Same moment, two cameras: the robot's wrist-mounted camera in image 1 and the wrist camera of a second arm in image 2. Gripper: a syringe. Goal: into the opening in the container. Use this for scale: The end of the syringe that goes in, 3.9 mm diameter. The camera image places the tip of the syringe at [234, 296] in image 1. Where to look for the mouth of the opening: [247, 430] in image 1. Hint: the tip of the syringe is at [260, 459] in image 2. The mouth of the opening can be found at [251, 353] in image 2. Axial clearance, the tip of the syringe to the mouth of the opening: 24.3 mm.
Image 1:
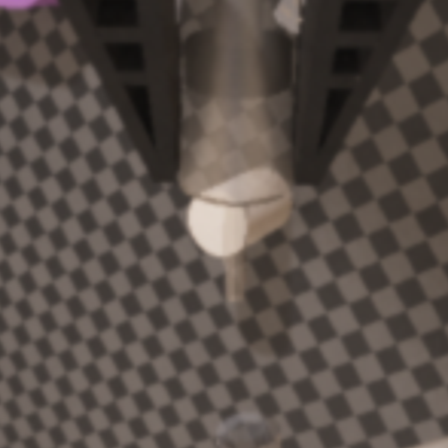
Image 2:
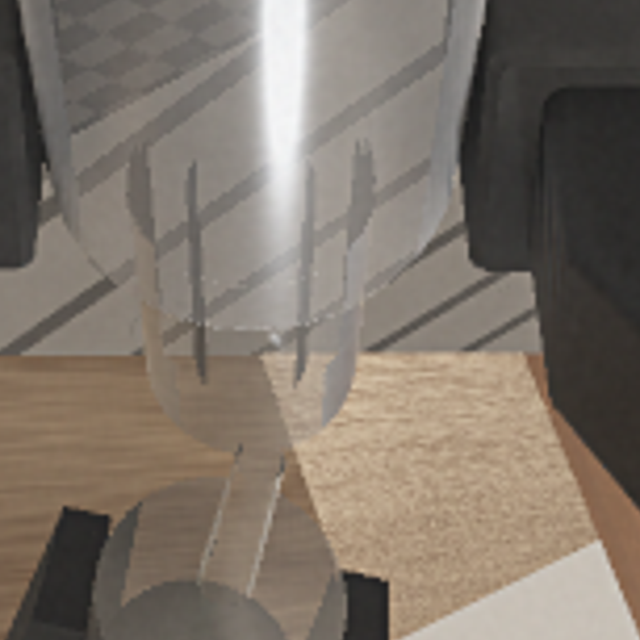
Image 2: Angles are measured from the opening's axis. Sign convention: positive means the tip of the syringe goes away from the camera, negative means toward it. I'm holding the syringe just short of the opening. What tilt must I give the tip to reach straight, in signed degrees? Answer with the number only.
-5.2
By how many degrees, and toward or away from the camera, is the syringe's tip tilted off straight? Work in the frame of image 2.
5.2 degrees, away from the camera.
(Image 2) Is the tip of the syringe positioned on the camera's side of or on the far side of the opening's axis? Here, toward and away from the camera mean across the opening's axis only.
Far side
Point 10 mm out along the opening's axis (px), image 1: [242, 381]
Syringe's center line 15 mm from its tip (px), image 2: [232, 557]
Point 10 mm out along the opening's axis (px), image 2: [251, 425]
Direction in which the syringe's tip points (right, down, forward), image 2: [0.11, -0.63, -0.77]
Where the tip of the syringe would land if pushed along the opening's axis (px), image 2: [262, 294]
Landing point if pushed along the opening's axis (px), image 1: [247, 419]
